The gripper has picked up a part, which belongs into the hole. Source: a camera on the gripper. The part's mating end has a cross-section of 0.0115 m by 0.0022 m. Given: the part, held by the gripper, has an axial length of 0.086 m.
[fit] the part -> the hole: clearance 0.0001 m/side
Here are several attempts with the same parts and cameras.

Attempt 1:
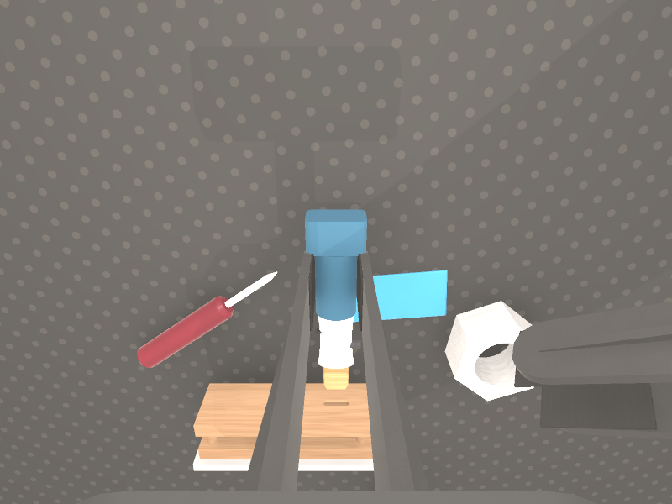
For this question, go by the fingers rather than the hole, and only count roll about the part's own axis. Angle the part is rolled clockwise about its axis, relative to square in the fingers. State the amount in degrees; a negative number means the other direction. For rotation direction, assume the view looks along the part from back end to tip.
0
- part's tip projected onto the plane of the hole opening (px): (335, 402)
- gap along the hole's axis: 9.3 mm

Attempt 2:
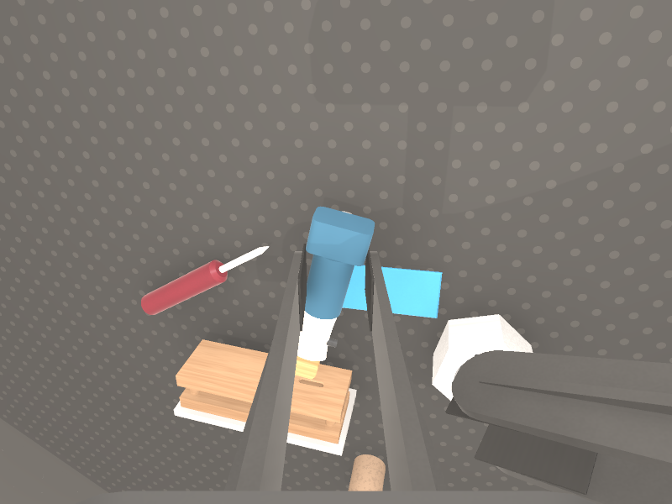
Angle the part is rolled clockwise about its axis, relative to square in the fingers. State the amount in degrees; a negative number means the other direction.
8
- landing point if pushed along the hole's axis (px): (303, 381)
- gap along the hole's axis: 3.5 mm

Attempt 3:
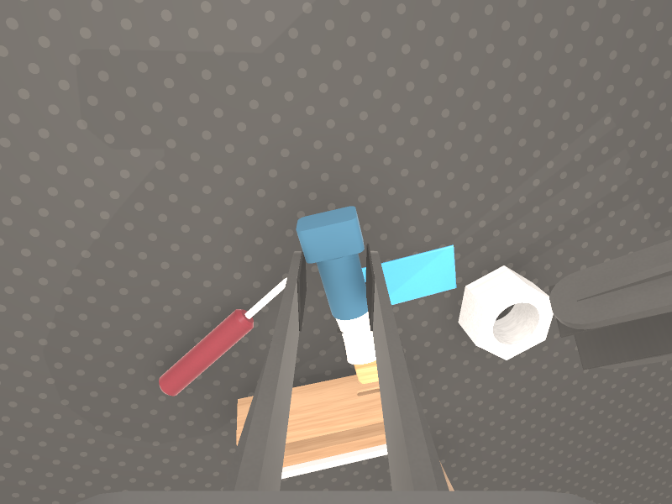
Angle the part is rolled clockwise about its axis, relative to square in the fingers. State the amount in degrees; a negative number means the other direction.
0
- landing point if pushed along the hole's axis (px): (372, 395)
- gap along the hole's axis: 9.0 mm

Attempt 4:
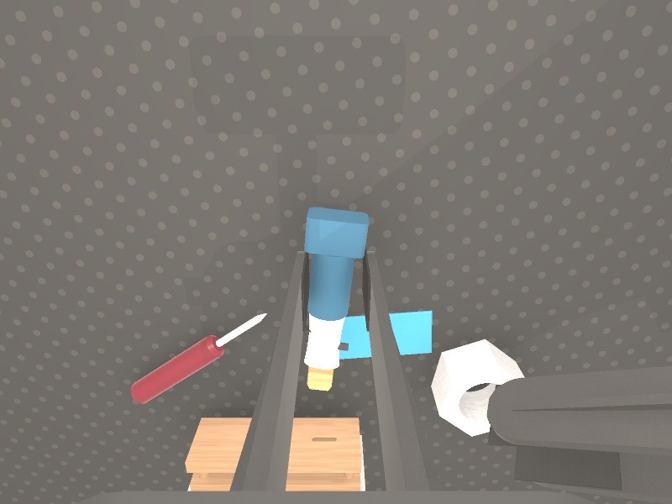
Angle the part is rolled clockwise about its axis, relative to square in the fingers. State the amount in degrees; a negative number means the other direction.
2
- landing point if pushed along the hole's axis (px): (319, 434)
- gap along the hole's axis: 29.7 mm

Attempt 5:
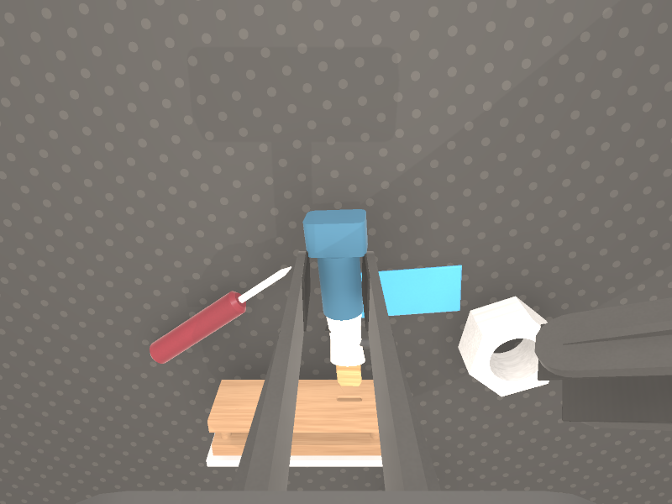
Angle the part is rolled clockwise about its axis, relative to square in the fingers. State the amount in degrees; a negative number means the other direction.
7
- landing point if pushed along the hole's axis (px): (349, 395)
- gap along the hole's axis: 7.0 mm

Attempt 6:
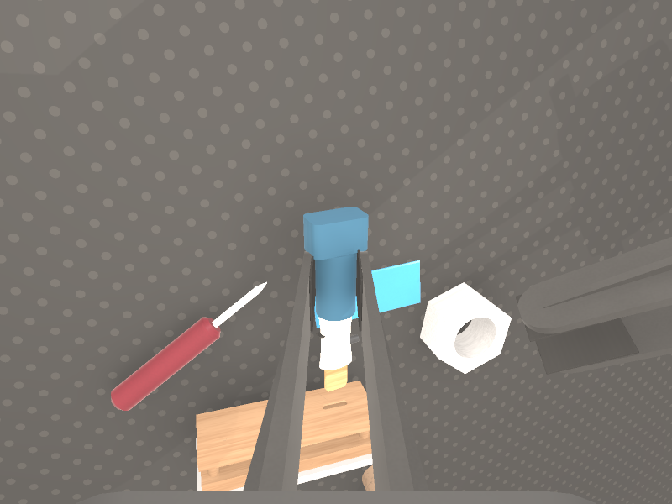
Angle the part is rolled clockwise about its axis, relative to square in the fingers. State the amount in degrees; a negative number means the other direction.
-25
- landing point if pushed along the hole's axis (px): (336, 407)
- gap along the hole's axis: 11.5 mm

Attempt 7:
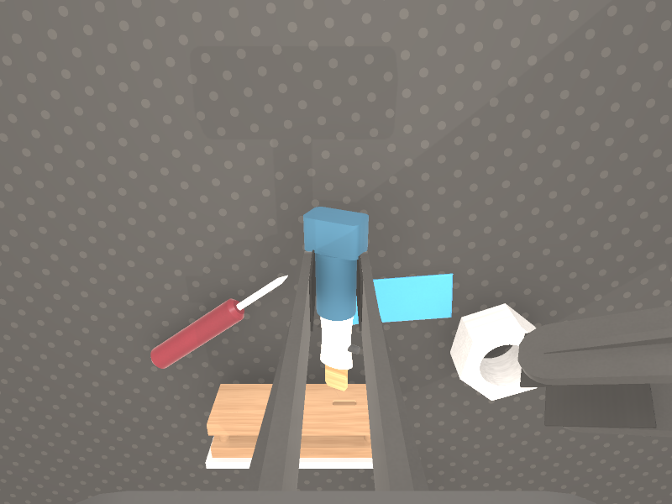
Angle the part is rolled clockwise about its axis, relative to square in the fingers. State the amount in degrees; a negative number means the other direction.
25
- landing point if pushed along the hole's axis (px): (336, 408)
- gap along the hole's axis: 13.4 mm

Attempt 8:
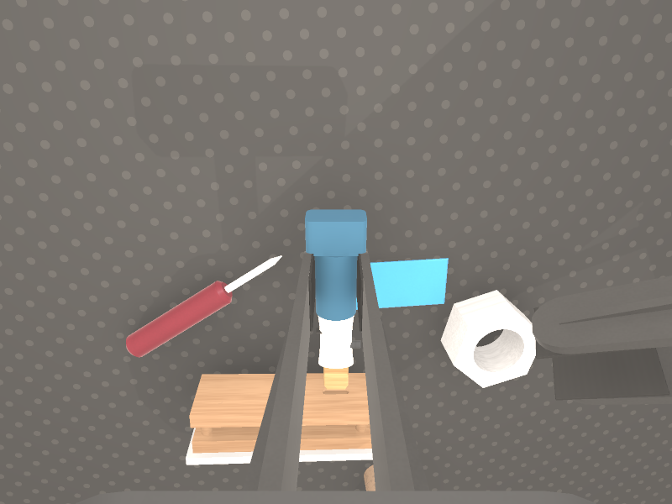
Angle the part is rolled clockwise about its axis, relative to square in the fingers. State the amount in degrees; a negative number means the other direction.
0
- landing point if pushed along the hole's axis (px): (335, 391)
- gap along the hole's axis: 2.2 mm
